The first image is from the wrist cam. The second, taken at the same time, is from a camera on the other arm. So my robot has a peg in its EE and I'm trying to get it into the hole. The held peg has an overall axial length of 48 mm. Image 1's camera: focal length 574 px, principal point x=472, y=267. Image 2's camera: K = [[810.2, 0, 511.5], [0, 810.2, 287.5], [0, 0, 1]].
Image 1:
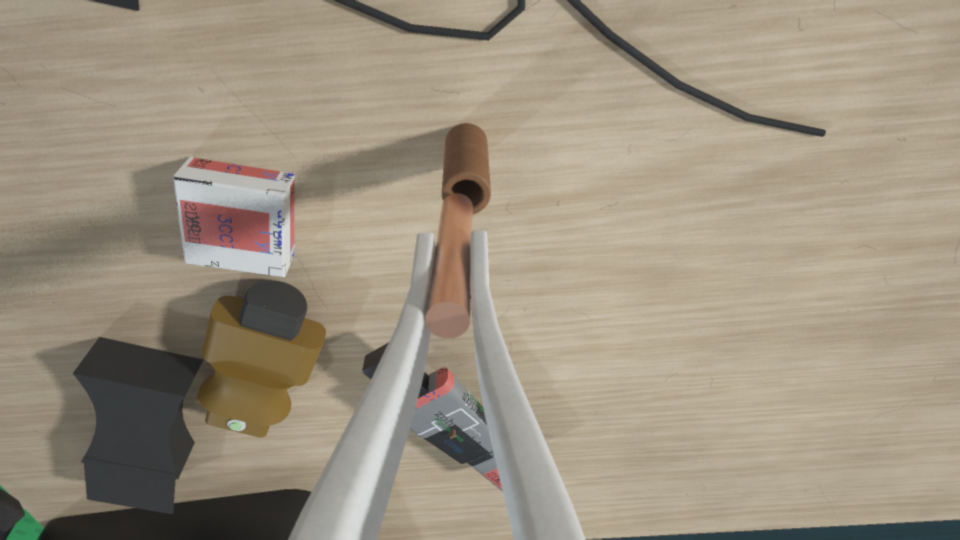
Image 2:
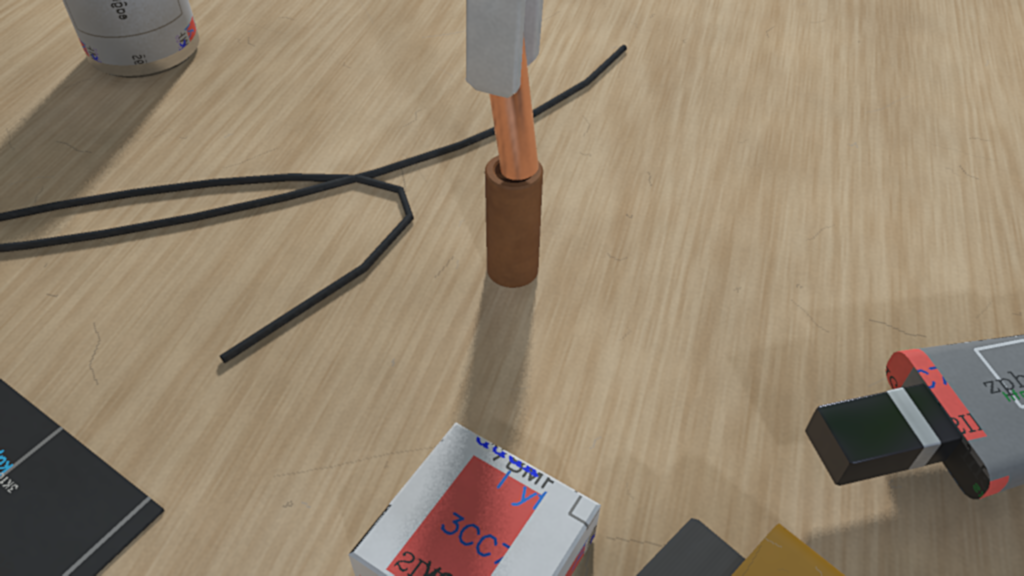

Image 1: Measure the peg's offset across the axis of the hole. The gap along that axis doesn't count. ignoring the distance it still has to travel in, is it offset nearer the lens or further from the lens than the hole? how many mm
further from the lens, 2.1 mm

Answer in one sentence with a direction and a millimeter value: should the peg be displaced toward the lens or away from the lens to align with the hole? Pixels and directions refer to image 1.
It should be displaced 2.1 mm toward the lens.

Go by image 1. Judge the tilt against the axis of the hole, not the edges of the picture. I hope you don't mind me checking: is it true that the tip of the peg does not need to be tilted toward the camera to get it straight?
No

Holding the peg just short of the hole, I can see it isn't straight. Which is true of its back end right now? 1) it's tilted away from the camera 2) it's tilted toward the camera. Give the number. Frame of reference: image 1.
2

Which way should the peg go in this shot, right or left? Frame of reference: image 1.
It should go right.
